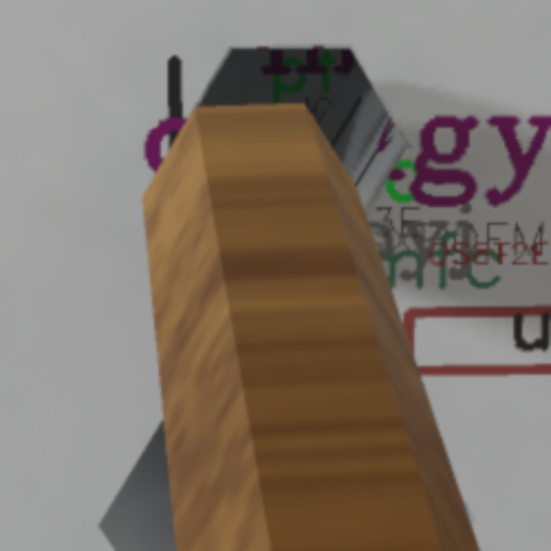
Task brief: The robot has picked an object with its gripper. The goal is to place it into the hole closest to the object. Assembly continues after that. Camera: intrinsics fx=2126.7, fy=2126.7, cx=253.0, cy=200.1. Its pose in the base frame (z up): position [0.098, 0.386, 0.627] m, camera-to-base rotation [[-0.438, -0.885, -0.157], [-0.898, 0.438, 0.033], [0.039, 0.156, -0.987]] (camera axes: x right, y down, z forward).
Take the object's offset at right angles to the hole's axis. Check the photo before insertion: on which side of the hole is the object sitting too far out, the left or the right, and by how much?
The left, 5.2 mm

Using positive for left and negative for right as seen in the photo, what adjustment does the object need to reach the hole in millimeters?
-5.2 mm

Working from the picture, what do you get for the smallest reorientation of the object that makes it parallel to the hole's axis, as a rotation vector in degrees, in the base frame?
[0, 7, 0]

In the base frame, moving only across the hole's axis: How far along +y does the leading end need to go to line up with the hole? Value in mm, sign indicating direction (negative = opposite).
-4.8

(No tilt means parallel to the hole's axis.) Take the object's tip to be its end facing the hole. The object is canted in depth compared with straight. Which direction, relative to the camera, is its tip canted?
Toward the camera

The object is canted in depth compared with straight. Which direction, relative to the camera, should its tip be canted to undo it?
Away from the camera

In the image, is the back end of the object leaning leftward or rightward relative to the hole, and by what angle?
Rightward, 2°

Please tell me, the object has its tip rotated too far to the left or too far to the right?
Too far to the left.
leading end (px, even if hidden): (249, 190)
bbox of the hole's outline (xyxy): [180, 48, 401, 246]
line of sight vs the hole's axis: 15°
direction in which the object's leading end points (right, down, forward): [-0.09, -0.39, 0.92]
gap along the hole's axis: 14.9 mm
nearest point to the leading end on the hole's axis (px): (298, 185)
